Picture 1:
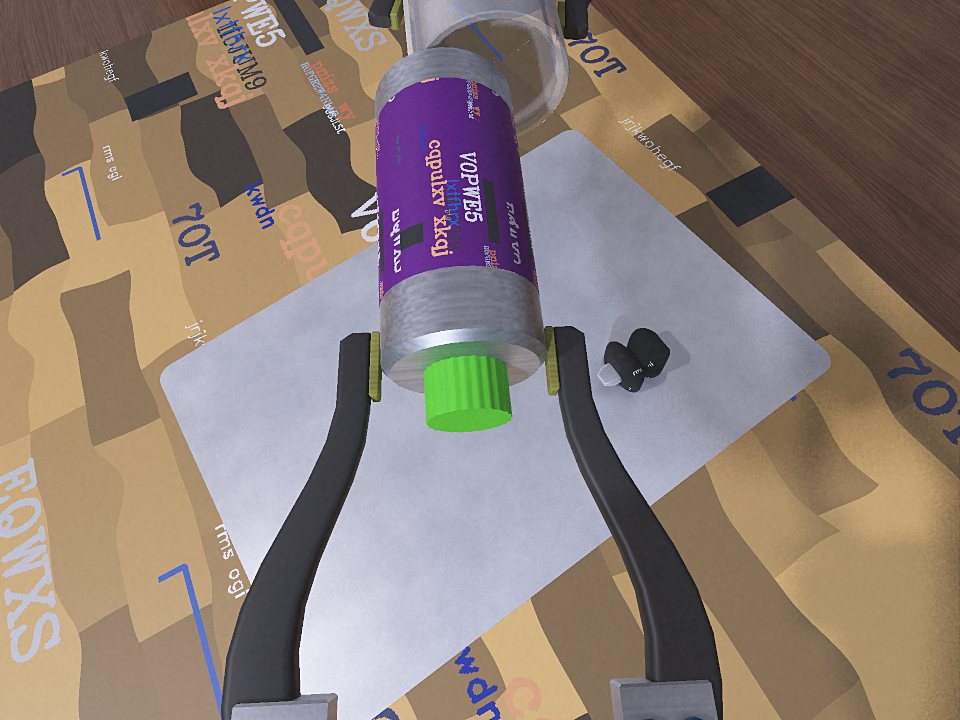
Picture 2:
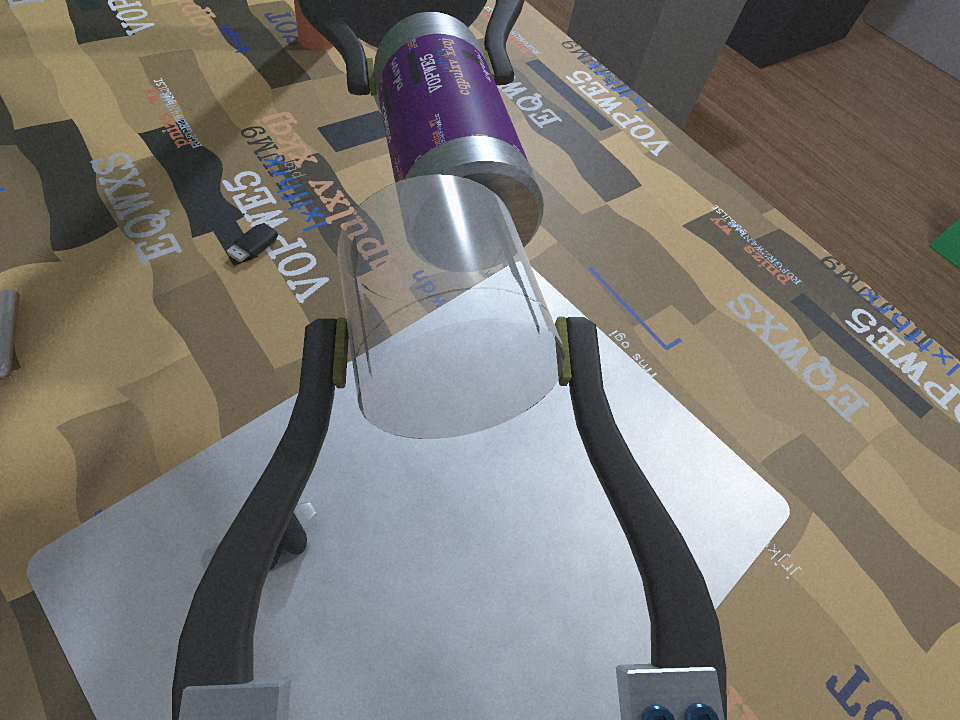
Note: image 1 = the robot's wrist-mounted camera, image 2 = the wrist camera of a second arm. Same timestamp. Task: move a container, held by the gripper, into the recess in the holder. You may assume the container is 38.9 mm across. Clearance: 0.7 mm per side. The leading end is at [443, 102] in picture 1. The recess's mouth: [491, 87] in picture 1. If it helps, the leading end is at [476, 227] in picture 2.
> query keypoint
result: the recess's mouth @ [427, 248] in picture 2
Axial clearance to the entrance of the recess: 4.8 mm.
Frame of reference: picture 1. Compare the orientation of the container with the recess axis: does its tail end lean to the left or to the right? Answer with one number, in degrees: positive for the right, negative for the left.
-2
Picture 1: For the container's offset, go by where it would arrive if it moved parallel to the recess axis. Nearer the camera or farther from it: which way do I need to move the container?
Farther from it.
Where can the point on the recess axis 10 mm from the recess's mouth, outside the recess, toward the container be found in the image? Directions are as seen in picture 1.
[495, 112]
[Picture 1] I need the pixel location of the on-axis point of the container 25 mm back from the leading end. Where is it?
[448, 171]
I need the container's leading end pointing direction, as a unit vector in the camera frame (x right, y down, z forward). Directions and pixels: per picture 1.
[-0.09, -0.93, 0.37]
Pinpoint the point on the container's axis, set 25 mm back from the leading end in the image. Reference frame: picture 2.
[459, 170]
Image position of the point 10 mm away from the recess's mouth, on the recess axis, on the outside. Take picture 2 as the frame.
[420, 223]
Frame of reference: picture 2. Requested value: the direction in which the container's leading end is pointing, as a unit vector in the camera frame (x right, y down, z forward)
[0.21, 0.81, -0.55]
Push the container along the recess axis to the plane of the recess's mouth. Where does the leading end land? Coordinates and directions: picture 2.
[481, 239]
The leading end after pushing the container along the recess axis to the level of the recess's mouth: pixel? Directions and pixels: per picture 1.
[441, 89]
